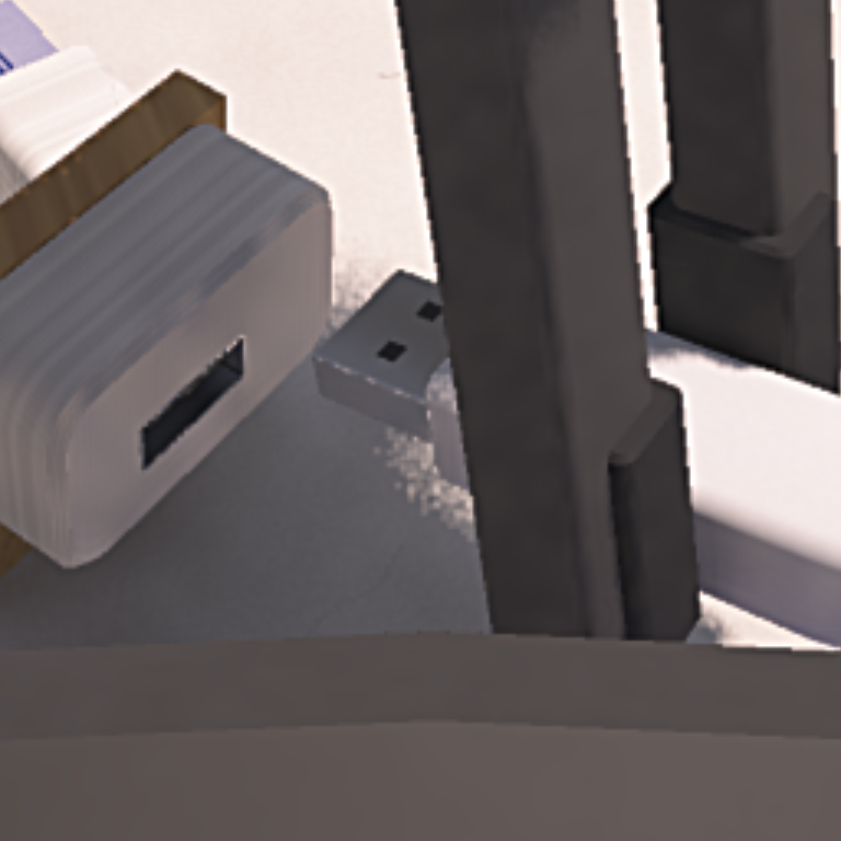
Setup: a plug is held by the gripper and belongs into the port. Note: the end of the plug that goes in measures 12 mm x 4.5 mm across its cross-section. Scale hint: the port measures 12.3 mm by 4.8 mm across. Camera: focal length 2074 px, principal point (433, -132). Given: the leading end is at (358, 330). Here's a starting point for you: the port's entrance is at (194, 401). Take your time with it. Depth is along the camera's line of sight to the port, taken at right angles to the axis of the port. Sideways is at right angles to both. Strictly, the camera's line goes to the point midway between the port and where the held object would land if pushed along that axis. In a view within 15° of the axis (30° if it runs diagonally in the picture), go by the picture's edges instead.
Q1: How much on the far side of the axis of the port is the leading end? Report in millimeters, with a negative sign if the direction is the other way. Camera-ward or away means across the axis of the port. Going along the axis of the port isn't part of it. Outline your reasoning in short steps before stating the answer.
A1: Leading end at (358, 330), port at (194, 401)
Gap along the axis ≈ 9.0 mm
Pushed straight in, it lands at (273, 280)
Its miss has a component of 5.0 px further from the camera
Scale that way ≈ 5.27 px/mm
Offset = 5.0 / 5.27 = 0.9 mm
Final answer: 0.9
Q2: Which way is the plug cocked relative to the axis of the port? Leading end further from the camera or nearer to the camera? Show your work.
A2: If it were straight, the plug would be seen about 67° from end-on
It's seen about 58° from end-on
Its rear end leans 67 - 58 = 9° nearer to the camera, so its leading end points further from the camera
Final answer: Further
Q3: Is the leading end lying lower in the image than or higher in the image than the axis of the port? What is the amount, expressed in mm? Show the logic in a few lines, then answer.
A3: Leading end at (358, 330), port at (194, 401)
Gap along the axis ≈ 9.0 mm
Pushed straight in, it lands at (273, 280)
Its miss has a component of 144.5 px toward the top of the picture
Scale that way ≈ 12.44 px/mm
Offset = 144.5 / 12.44 = 11.6 mm
Final answer: 11.6 mm higher
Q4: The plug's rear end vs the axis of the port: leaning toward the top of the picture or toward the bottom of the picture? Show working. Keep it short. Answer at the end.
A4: Leading end at (358, 330)
30 mm back along its center line: (681, 458)
If it were straight, that would be at (676, 518)
The difference has a component of 50.9 px toward the top of the picture
At about 13.71 px/mm, that's 50.9 / 13.71 = 3.7 mm
Its rear end leans asin(3.7 / 30) = 7° that way, so its leading end points toward the bottom of the picture
Final answer: Up
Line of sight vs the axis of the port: 64°
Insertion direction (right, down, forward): [-0.81, -0.37, 0.45]
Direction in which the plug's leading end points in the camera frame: [-0.81, -0.19, 0.55]
